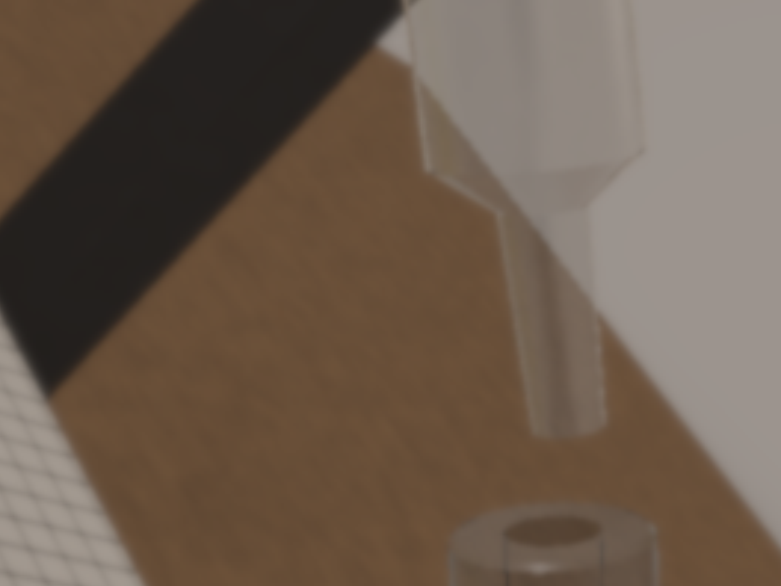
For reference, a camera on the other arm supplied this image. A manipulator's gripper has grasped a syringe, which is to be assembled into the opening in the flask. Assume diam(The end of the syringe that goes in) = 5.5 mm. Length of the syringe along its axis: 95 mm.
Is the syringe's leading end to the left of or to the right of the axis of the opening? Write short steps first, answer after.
Tip at (569, 428), opening at (553, 531)
Gap along the axis ≈ 6.5 mm
Pushed straight in, it lands at (572, 530)
Its miss has a component of 19.3 px right
Scale that way ≈ 16.29 px/mm
Offset = 19.3 / 16.29 = 1.2 mm
Answer: Right
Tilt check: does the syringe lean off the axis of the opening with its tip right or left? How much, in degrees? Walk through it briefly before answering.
Tip at (569, 428)
20 mm back along its center line: (530, 101)
If it were straight, that would be at (558, 100)
The difference has a component of 27.5 px left
At about 17.18 px/mm, that's 27.5 / 17.18 = 1.6 mm
Its back end leans asin(1.6 / 20) = 5° that way, so its tip points right
Answer: 5° right
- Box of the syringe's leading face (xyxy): [532, 418, 605, 438]
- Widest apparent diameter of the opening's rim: 99 px
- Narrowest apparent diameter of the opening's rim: 30 px
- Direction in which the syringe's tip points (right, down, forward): [0.08, 0.97, 0.24]
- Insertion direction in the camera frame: [0.00, 0.97, 0.23]
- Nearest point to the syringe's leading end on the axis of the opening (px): (549, 429)
